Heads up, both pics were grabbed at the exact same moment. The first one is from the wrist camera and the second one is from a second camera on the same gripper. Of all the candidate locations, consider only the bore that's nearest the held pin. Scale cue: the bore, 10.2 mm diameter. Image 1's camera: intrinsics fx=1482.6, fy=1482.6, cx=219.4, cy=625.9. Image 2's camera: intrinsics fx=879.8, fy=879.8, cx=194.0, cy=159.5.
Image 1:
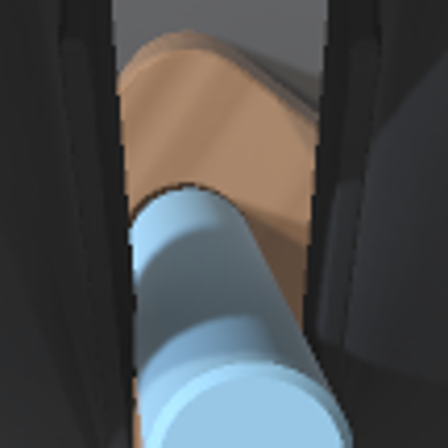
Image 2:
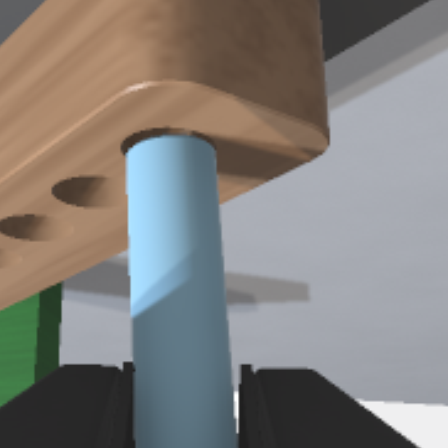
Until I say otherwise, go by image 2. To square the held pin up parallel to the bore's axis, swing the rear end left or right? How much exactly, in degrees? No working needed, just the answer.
left, 3°

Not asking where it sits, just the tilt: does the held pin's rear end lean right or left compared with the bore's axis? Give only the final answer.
right

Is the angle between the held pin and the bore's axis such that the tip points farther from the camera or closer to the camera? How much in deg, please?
0°
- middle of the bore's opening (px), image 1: (186, 253)
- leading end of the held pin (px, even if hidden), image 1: (189, 253)
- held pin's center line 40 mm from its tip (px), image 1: (235, 412)
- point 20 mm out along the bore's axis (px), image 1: (187, 318)
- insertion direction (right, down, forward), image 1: [-0.02, -0.43, 0.90]
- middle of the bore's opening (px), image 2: (168, 148)
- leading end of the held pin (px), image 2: (170, 151)
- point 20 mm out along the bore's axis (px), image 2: (167, 335)
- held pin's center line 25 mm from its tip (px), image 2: (183, 391)
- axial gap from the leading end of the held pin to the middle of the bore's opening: 0.4 mm
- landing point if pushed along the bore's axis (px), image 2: (170, 148)
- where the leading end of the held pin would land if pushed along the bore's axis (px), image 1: (189, 252)
